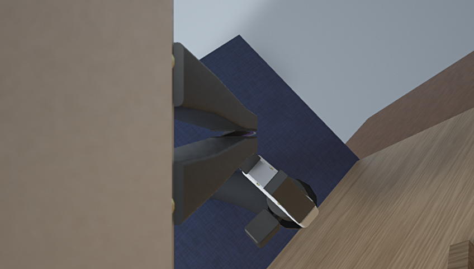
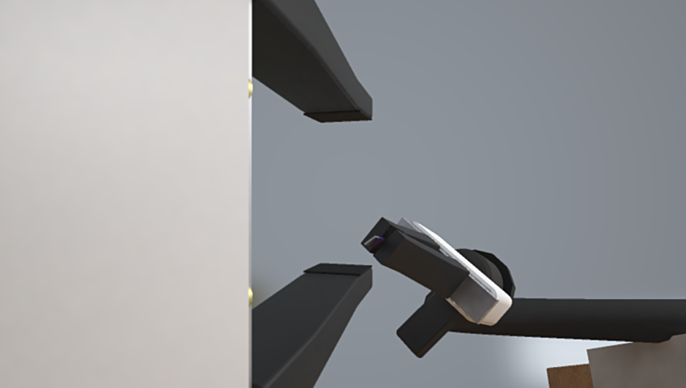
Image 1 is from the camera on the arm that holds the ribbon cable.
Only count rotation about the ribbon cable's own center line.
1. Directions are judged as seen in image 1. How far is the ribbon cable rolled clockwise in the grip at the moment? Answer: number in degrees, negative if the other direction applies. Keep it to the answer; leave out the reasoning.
-18
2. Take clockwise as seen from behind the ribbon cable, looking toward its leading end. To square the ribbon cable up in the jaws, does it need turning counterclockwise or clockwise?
clockwise
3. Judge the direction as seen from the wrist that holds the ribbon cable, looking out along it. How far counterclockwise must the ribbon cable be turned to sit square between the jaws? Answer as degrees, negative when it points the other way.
-18
